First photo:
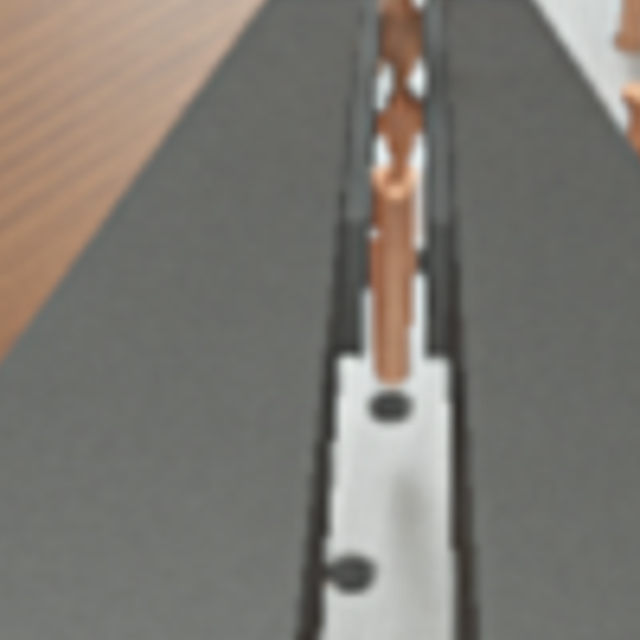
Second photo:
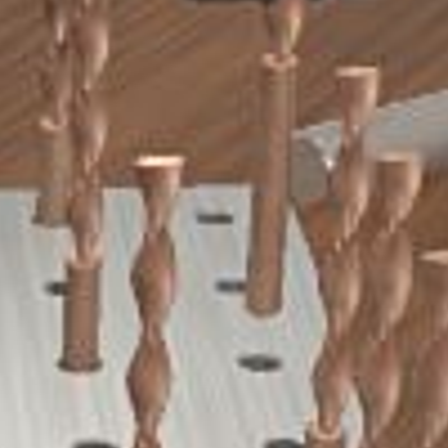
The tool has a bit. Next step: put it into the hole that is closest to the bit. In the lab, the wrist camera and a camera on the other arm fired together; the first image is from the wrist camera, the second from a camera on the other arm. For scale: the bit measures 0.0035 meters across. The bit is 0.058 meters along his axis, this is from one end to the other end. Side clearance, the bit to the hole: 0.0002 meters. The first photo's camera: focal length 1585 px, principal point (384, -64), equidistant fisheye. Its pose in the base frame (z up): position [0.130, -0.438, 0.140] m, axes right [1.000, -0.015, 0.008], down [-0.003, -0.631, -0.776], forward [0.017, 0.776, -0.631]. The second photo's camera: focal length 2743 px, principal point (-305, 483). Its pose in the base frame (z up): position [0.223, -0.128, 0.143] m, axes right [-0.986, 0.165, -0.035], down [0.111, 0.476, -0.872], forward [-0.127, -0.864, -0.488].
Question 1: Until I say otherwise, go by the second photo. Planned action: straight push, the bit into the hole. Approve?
Yes. It's lined up and straight, so guide it straight in.

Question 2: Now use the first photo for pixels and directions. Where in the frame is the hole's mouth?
(390, 405)

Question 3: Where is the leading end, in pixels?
(392, 372)

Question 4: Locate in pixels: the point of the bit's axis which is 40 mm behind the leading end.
(399, 39)

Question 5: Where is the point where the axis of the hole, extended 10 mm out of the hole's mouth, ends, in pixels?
(392, 340)

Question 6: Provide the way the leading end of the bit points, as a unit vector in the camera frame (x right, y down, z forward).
[-0.01, 0.78, 0.63]

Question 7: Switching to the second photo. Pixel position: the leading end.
(262, 311)

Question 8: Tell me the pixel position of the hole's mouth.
(259, 361)

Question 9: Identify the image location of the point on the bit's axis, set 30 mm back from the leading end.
(283, 17)

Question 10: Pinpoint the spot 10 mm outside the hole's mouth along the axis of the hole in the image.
(266, 268)

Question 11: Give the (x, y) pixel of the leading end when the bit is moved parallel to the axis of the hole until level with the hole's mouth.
(258, 360)

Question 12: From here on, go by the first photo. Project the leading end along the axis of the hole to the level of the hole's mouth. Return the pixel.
(391, 406)
